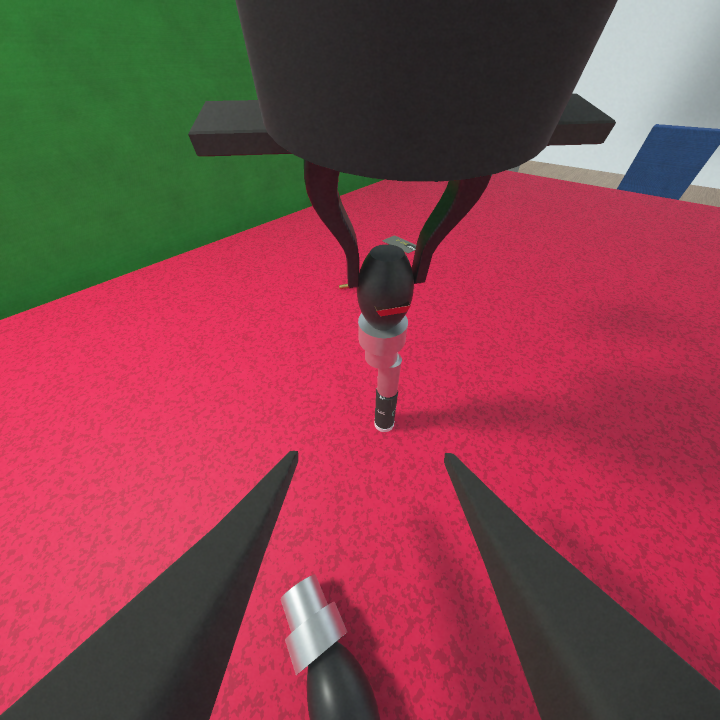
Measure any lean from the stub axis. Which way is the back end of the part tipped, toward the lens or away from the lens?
Toward the lens
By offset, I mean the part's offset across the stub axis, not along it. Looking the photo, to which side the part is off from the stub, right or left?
Left
